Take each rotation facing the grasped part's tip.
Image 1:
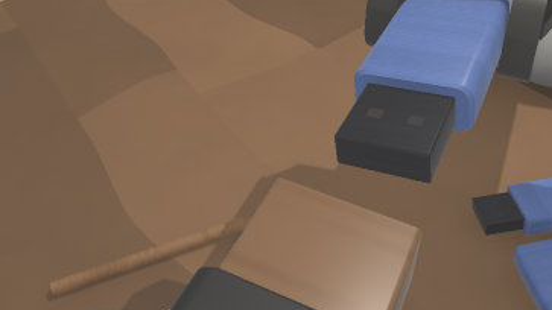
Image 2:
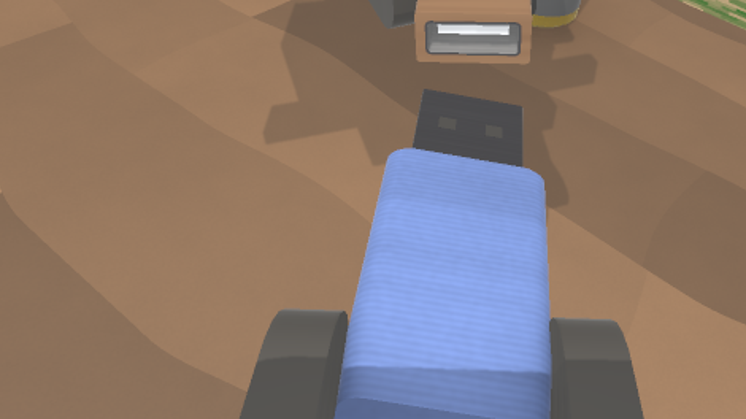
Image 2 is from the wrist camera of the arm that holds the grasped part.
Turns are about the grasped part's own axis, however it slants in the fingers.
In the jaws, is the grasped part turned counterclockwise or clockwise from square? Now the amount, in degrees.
counterclockwise, 8°
